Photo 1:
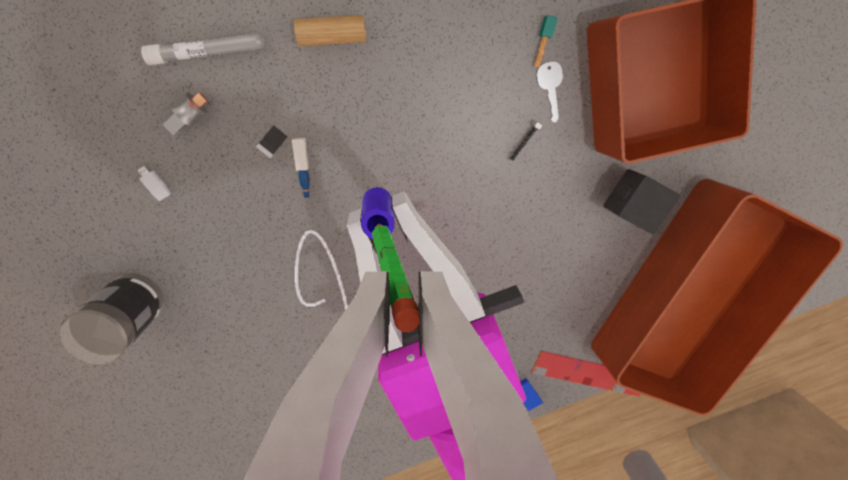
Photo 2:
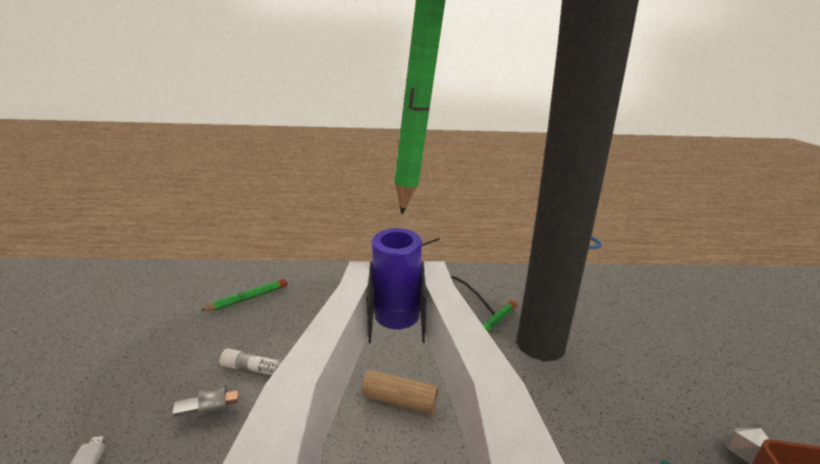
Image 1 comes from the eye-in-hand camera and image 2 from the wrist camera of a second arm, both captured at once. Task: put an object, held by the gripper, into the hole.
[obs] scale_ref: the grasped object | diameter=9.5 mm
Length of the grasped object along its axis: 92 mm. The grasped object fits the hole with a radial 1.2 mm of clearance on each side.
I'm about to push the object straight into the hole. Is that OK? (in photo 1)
No. Tilt the object's rear end 6 degrees to the left and 3 degrees further from the camera, pivoting on its leading end. Move the object 4.0 mm further from the camera. Then push it straight in.
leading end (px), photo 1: (378, 224)
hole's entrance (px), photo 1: (377, 224)
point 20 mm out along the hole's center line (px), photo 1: (377, 240)
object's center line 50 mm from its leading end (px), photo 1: (391, 267)
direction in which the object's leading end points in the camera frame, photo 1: [-0.19, -0.38, 0.90]
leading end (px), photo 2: (402, 213)
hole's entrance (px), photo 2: (396, 240)
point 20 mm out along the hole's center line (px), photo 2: (396, 190)
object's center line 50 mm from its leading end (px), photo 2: (421, 70)
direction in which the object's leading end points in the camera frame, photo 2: [-0.12, 0.87, 0.48]
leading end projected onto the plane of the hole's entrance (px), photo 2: (402, 235)
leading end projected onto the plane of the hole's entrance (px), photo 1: (378, 217)
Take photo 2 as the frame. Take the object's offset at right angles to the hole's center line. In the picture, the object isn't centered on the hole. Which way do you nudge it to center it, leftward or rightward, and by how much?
Leftward, 2.0 mm
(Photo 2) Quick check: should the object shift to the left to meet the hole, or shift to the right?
It should shift to the left.
